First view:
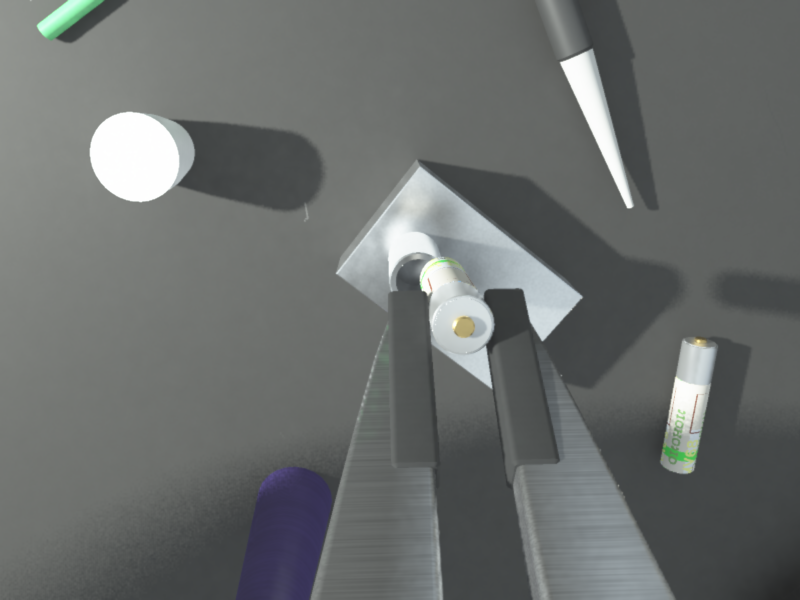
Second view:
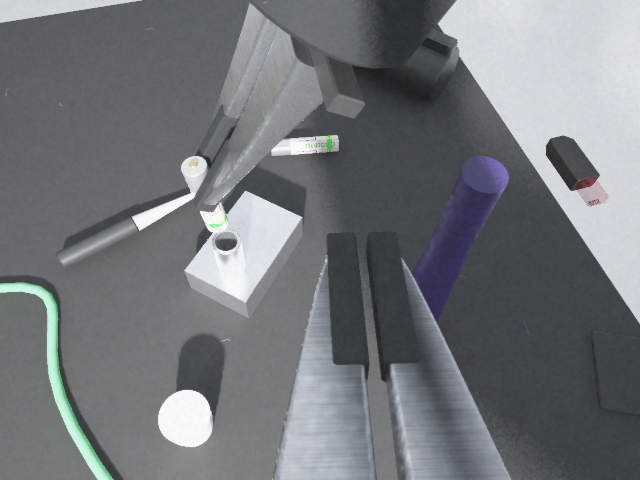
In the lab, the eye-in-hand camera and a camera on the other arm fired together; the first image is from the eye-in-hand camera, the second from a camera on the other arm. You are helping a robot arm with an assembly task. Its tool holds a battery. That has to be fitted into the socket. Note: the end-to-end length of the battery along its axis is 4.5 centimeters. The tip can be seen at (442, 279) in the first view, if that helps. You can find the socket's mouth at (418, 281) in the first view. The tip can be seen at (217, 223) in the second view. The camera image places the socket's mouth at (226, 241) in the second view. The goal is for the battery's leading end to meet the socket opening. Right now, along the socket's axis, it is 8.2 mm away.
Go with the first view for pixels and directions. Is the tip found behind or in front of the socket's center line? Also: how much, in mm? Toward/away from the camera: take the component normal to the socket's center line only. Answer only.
in front, 1.3 mm
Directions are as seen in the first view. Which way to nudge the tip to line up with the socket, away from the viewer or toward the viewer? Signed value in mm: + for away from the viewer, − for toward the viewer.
1.3
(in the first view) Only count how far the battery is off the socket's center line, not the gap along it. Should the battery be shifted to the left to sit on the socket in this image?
Yes
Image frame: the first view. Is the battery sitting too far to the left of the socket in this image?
No
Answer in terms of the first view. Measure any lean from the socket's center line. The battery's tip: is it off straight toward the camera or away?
Away, by 5°.
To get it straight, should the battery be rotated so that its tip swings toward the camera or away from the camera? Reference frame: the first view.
Toward the camera
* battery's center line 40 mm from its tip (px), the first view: (460, 320)
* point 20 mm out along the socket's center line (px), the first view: (422, 305)
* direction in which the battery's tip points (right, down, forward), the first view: [-0.02, -0.21, 0.98]
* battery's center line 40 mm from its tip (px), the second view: (196, 171)
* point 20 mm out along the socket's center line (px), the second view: (220, 218)
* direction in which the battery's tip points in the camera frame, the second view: [0.05, 0.50, 0.87]
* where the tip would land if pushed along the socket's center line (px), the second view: (220, 232)
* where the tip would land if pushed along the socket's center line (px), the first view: (440, 270)
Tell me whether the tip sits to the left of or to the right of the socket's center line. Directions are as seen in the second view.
left
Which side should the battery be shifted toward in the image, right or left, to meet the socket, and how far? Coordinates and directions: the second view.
Right, 1.9 mm
